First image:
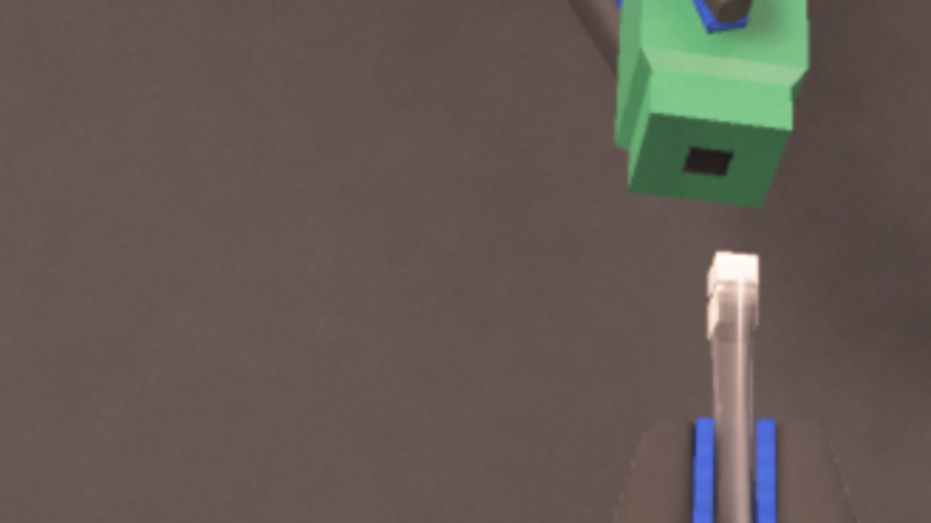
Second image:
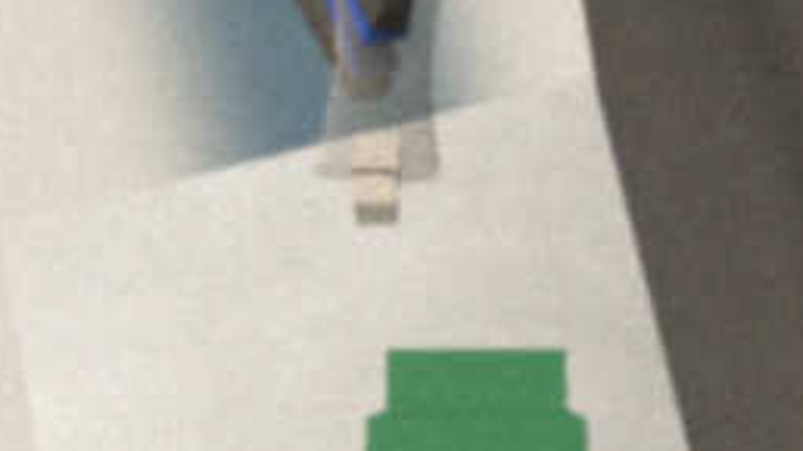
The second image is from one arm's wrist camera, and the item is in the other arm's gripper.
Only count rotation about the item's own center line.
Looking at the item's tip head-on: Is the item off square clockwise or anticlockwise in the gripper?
Anticlockwise
